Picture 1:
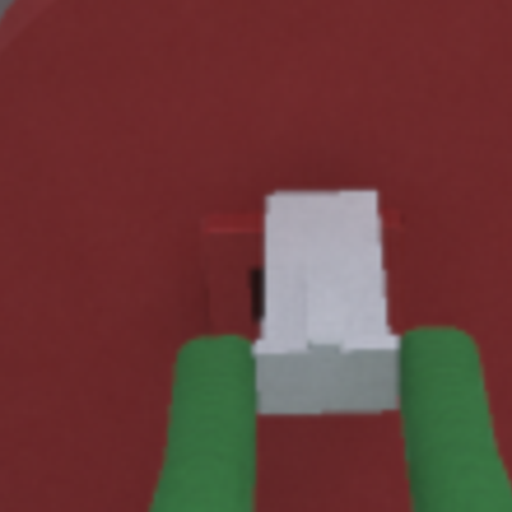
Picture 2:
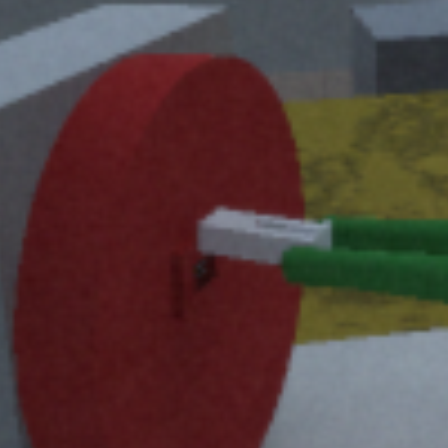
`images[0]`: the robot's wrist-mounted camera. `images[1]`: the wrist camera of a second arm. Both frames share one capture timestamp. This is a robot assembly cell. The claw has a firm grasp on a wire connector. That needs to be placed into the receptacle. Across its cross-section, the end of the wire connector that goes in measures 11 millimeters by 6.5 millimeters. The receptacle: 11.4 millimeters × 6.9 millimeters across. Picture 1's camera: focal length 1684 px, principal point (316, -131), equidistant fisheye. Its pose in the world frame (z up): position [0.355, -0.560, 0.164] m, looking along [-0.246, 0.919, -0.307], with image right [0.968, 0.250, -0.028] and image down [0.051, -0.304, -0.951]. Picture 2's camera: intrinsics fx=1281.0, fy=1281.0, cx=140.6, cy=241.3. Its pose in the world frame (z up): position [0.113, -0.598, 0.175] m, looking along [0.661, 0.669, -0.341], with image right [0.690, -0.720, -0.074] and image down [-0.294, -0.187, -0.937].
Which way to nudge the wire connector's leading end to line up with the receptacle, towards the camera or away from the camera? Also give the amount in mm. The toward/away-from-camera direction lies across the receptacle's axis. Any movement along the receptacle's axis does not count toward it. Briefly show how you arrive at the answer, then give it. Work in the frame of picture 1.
Picture 1: tip at (322, 218), receptacle at (305, 294)
Picture 2: tip at (208, 229), receptacle at (205, 271)
Let g be the gap along the axis, d the offset away from picture 1's camera, and s the offset to the right in picture 1
s ≈ 2.0 mm
In picture 1 it looks -7.8 mm out along the axis: 0.53 g + 0.84 d - 0.01 s = -7.8
In picture 2 it looks -0.5 mm out along the axis: 0.91 g + 0.17 d + 0.39 s = -0.5
Solving: g = 0.4 mm, d = -9.5 mm
=> Away, 9.5 mm
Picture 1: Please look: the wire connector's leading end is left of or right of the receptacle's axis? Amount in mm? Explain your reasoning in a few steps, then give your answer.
Tip at (322, 218), receptacle at (305, 294)
Gap along the axis ≈ 0.3 mm
Pushed straight in, it lands at (322, 216)
Its miss has a component of 19.3 px right
Scale that way ≈ 9.69 px/mm
Offset = 19.3 / 9.69 = 2.0 mm
=> Right, 2.0 mm
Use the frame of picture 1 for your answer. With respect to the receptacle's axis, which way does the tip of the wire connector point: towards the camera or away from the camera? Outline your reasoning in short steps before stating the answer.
If it were straight, the wire connector would be seen about 30° from end-on
It's seen about 33° from end-on
Its back end leans 33 - 30 = 3° away from the camera, so its tip points towards the camera
=> Towards
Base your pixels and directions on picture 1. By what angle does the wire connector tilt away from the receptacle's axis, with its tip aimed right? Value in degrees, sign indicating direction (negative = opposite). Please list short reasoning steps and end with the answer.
Tip at (322, 218)
20 mm back along its center line: (326, 334)
If it were straight, that would be at (326, 325)
The difference has a component of 0.4 px left
At about 10.93 px/mm, that's 0.4 / 10.93 = 0.0 mm
Its back end leans asin(0.0 / 20) = 0° that way
=> 0
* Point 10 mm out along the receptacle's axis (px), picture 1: (305, 347)
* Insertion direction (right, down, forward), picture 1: [-0.01, -0.31, 0.95]
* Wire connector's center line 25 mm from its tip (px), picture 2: (311, 246)
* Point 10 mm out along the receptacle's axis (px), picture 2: (245, 276)
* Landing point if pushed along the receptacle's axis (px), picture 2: (206, 229)
